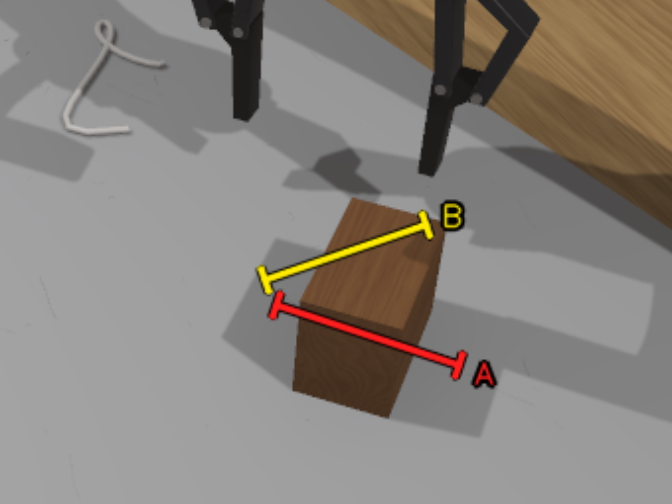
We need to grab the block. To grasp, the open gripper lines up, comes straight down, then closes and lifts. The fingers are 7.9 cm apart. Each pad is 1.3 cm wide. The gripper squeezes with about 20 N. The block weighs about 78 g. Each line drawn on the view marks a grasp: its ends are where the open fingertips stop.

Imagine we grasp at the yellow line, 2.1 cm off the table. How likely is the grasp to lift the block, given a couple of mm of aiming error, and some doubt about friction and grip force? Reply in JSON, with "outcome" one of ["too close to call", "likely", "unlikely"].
{"outcome": "unlikely"}
